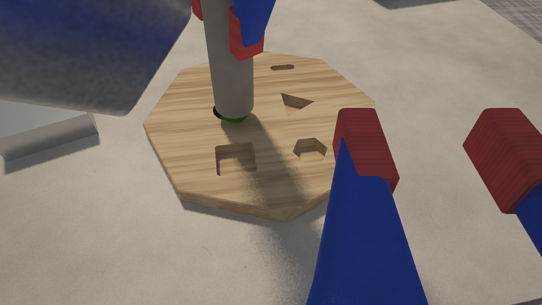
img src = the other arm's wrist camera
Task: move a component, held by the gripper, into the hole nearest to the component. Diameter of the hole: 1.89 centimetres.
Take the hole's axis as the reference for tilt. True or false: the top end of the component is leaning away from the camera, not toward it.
False
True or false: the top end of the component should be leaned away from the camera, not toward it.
True
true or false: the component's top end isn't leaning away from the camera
true
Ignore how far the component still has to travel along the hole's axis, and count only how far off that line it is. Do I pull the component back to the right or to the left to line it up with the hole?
left
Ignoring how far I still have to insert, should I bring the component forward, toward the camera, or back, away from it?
I should bring it back.
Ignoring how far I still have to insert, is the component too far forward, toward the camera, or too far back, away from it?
It's too far forward.
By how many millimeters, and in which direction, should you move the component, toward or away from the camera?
6.2 mm away from the camera
